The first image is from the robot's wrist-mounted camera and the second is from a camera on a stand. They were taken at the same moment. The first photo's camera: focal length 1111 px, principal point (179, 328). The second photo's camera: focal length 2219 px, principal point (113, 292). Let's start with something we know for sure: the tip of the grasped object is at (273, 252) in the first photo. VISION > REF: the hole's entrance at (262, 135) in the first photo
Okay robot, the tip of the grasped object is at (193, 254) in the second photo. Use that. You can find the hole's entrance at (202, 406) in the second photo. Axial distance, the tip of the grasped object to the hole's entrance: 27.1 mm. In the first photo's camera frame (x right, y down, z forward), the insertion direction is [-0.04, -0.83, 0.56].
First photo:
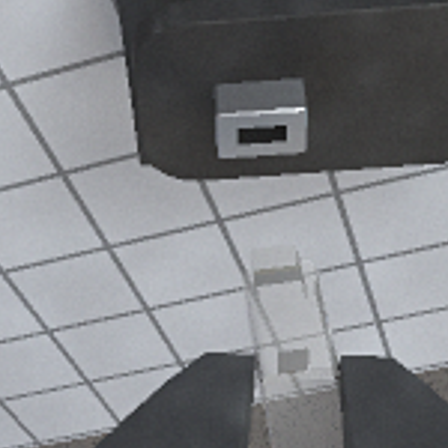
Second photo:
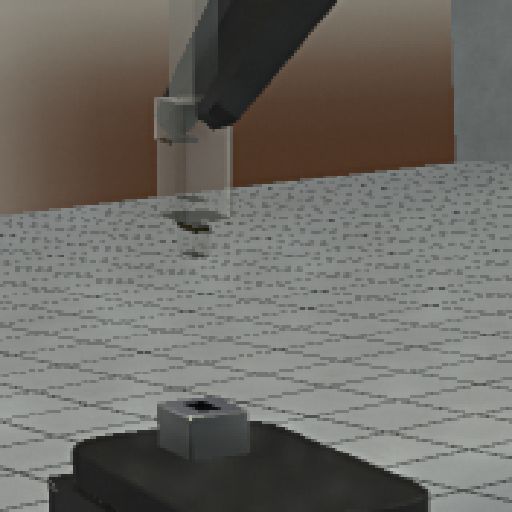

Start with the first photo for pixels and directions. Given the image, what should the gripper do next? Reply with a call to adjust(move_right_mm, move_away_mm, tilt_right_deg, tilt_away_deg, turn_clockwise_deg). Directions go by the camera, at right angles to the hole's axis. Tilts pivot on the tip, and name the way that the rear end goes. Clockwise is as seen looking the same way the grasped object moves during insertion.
adjust(0.3, -0.1, -4, 1, 0)
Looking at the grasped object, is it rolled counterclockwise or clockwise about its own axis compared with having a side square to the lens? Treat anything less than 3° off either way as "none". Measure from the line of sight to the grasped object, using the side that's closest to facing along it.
clockwise
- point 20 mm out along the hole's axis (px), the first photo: (271, 219)
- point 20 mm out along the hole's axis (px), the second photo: (196, 294)
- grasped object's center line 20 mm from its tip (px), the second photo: (193, 140)
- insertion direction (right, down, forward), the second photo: [0.05, 0.99, 0.14]
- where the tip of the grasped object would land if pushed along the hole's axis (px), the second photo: (201, 405)
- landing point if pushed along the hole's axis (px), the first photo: (260, 135)
